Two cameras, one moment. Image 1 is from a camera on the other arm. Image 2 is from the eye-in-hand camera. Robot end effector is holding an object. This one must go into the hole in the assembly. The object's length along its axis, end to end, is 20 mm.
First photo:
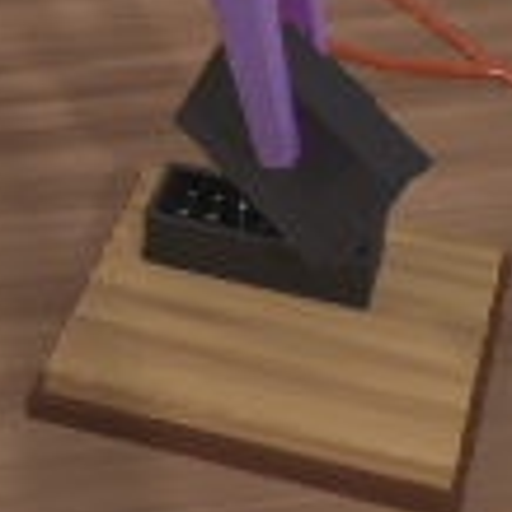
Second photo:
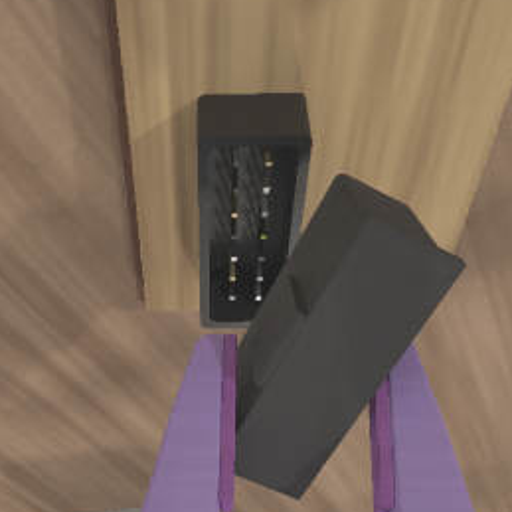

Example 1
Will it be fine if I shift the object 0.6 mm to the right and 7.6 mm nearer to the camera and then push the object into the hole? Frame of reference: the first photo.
No. That move goes the wrong way. Swing the object's back end 22° to the left and 4° further from the camera, pivoting on its leading end. Twist it 26° anticlockwise, as seen from its back end. Shift the object 0.6 mm to the right and 7.6 mm further from the camera. Then slide it straight in.
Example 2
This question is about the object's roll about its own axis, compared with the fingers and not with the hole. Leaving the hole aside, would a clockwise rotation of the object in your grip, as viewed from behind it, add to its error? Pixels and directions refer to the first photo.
Yes
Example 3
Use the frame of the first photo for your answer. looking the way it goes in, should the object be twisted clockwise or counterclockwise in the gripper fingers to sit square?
counterclockwise
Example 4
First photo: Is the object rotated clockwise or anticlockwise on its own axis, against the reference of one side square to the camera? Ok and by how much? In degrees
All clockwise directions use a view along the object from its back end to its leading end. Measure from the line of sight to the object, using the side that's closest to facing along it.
19° clockwise
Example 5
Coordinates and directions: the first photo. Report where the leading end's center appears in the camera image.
(265, 183)
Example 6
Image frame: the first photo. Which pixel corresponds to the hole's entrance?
(266, 211)
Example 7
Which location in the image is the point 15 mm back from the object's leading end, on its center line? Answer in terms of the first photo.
(310, 115)
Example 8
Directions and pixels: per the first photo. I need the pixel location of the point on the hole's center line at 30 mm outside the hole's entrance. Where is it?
(279, 52)
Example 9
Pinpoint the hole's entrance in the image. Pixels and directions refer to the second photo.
(249, 244)
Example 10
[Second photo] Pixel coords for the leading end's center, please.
(310, 298)
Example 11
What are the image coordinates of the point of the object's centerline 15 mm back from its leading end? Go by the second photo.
(324, 351)
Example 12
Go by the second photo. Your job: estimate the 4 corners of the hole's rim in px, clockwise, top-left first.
(208, 146), (300, 145), (280, 321), (209, 322)
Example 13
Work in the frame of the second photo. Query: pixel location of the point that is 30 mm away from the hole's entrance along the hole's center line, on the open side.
(259, 417)
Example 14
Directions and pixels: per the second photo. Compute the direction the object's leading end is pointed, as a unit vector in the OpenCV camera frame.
[0.02, -0.53, 0.85]
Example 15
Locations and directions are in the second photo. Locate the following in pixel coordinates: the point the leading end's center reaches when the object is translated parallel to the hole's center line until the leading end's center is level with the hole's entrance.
(302, 239)
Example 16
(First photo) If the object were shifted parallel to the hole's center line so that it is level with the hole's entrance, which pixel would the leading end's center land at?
(260, 243)
